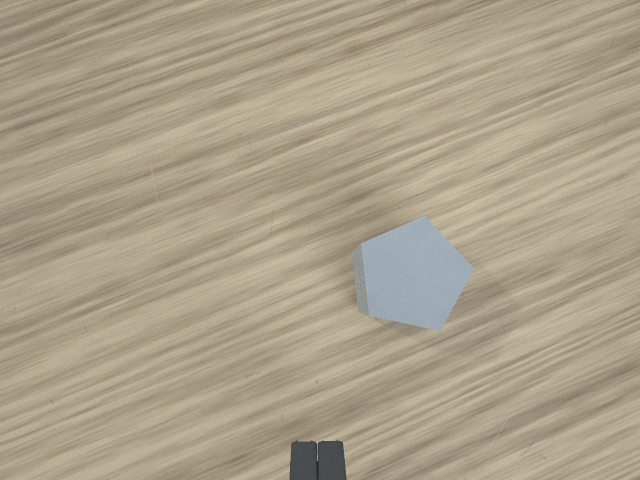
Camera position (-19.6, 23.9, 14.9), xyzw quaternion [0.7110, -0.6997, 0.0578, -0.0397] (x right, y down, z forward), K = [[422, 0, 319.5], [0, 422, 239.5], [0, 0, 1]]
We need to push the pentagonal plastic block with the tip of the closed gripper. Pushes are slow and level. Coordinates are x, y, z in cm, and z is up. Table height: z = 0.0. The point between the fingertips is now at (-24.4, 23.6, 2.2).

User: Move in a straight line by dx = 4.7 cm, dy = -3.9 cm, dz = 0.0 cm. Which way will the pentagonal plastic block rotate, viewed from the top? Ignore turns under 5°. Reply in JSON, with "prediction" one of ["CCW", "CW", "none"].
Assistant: {"prediction": "CCW"}

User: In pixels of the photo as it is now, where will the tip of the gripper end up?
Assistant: (450, 303)

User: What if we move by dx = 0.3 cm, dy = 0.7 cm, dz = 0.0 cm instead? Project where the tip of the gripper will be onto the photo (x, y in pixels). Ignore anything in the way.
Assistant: (290, 459)
